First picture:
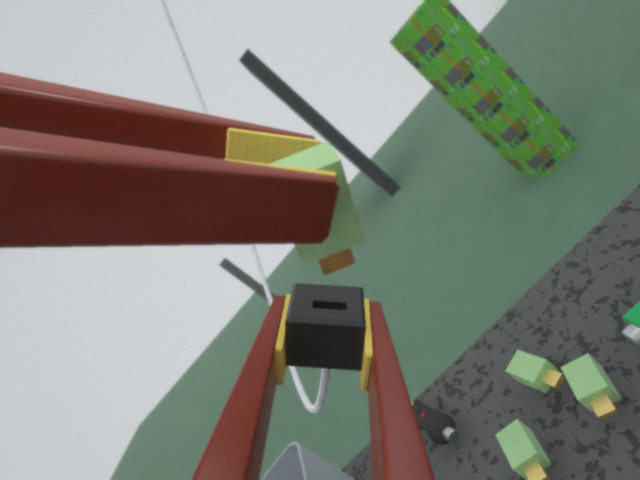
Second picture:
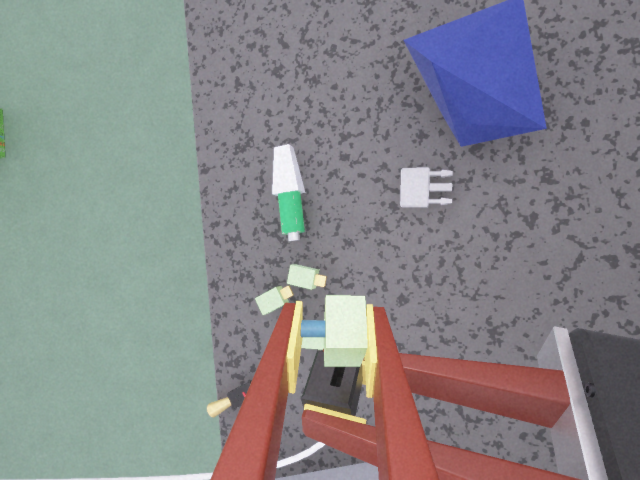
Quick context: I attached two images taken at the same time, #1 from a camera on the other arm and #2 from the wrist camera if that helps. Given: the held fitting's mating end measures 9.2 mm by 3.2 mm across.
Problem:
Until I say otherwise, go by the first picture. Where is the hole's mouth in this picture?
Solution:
(329, 304)

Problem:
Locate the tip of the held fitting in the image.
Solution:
(338, 266)

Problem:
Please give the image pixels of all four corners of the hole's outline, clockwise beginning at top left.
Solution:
(313, 300), (346, 302), (346, 309), (312, 307)

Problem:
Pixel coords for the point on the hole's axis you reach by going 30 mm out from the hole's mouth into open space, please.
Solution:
(335, 207)

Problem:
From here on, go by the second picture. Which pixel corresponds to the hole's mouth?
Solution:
(337, 374)

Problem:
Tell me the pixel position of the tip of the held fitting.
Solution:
(340, 349)

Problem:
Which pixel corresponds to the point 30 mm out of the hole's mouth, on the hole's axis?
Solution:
(332, 323)

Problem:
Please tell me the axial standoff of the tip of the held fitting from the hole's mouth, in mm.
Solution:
14

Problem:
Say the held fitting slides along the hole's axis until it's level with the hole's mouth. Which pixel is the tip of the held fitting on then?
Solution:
(342, 371)

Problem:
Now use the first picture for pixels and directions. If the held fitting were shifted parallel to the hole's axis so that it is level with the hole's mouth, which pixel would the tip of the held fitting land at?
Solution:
(335, 307)

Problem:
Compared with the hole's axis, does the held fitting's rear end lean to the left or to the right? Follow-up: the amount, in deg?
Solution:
18.7° left

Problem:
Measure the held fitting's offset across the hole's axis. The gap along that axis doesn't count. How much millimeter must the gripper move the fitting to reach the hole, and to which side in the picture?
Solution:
2 mm to the left

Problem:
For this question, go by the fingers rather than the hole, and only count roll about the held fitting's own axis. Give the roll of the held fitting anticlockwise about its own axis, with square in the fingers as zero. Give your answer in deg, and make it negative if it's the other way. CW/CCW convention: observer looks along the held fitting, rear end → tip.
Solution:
+3.1

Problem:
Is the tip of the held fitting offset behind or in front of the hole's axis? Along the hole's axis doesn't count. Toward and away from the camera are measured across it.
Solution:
In front

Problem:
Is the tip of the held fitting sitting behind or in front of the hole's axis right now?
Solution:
In front

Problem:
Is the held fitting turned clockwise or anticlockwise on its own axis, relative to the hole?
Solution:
Anticlockwise

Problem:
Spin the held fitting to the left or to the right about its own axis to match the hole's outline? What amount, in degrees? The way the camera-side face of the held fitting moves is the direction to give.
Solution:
14.6° left

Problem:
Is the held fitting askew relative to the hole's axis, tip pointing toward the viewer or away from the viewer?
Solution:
Away

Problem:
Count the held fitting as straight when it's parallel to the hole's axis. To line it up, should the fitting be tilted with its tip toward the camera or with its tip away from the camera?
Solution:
Tilt it 12.1° with its tip toward the camera.
